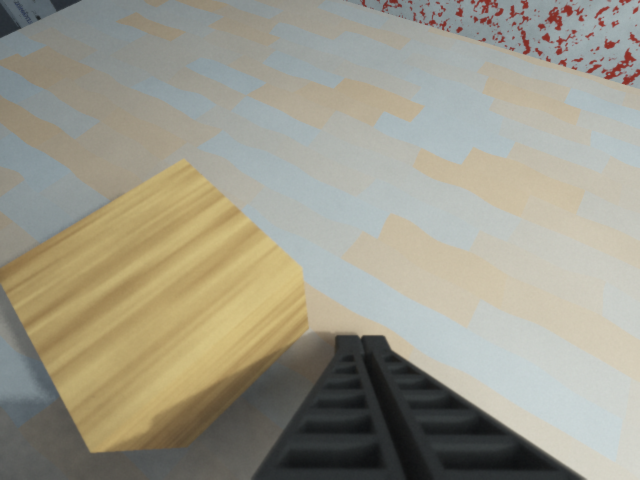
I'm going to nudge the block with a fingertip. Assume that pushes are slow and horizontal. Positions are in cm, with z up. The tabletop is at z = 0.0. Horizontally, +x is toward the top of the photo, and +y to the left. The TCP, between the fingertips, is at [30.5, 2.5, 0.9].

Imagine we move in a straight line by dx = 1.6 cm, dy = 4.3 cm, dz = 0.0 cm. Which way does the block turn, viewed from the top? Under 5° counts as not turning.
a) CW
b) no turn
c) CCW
c

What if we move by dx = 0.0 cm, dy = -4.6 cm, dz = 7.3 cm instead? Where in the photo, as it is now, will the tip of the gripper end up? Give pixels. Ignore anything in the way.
[598, 279]
